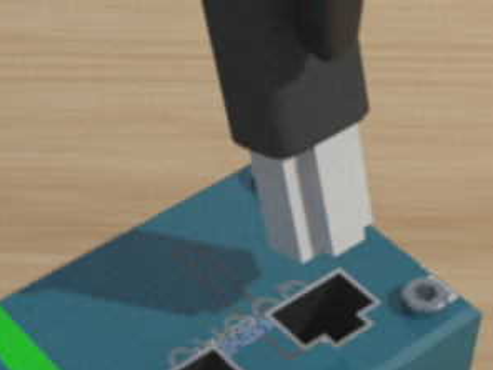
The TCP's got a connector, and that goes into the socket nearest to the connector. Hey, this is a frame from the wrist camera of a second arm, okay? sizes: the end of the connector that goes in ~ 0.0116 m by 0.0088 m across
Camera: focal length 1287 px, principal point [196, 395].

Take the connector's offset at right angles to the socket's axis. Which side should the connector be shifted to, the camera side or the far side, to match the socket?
The camera side, 3 mm.

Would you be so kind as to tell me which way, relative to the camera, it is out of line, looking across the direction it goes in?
Away from the camera

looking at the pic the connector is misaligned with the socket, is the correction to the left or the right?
to the right

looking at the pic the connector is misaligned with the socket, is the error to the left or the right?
to the left

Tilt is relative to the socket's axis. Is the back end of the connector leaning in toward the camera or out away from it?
away

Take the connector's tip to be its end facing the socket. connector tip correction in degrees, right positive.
-12

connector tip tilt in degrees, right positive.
12
